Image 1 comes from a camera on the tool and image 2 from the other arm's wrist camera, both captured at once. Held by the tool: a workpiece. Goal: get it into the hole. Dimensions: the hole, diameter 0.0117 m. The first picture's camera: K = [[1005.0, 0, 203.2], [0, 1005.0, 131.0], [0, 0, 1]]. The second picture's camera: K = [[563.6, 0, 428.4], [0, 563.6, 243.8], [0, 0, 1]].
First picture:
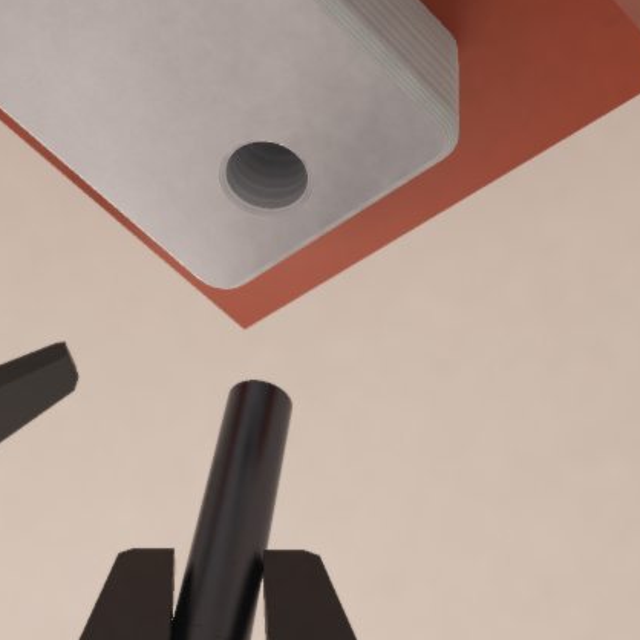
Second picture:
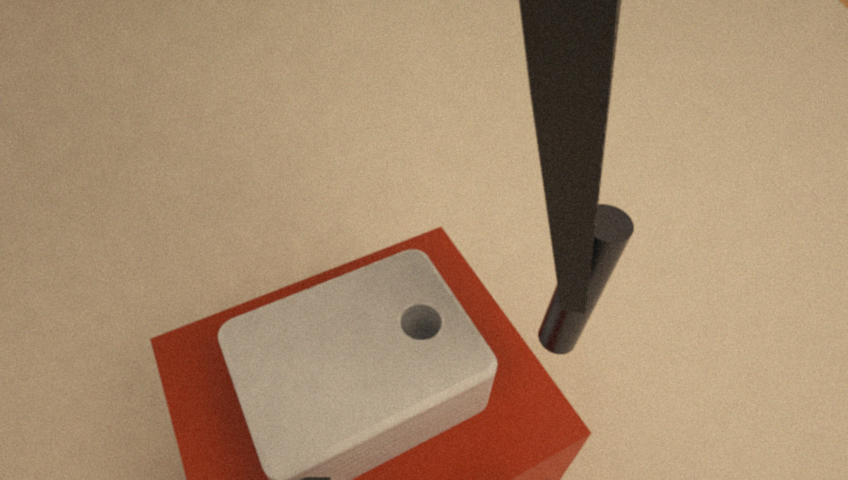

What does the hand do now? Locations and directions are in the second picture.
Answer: Shift the workpiece 37 mm left and 1 mm farther from the camera. Then guide it straight in.
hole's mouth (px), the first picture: [265, 179]
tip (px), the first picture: [260, 402]
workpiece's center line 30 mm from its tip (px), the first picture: [221, 581]
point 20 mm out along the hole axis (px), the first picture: [241, 274]
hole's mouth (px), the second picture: [421, 320]
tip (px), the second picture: [557, 337]
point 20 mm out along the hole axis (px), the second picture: [422, 278]
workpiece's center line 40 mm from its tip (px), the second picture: [600, 240]
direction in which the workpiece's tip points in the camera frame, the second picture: [-0.04, 0.62, 0.78]
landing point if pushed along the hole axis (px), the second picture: [550, 352]
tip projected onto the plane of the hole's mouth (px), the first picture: [268, 362]
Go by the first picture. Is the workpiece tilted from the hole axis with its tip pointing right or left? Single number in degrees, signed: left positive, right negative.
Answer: -1
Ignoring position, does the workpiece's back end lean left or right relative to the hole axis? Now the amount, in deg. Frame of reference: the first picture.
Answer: left, 1°
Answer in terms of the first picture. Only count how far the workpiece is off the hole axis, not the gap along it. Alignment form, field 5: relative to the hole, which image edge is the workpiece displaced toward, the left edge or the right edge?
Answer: Right edge
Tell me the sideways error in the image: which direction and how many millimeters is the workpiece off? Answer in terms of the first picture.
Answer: Right, 6 mm
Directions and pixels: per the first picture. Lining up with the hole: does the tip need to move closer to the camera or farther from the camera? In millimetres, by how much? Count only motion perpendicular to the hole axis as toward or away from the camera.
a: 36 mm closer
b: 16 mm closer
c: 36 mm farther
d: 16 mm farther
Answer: a
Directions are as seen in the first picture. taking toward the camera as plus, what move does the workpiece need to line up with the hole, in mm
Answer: +36 mm
